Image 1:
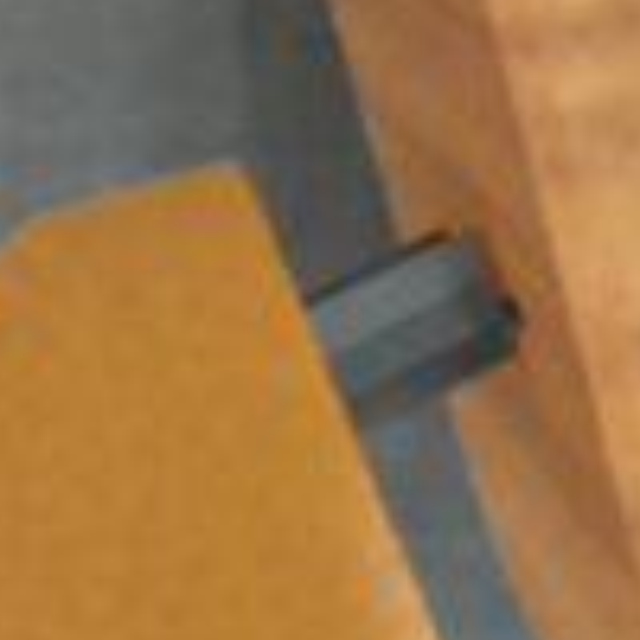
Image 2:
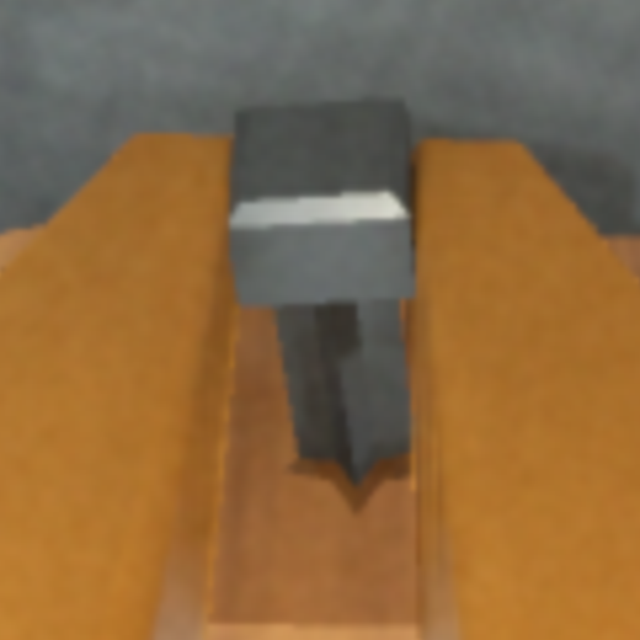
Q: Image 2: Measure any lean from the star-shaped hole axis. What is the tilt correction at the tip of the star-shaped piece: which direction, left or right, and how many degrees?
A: Left, 7°
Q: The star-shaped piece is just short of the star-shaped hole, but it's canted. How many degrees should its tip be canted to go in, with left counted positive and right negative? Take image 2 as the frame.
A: +7°
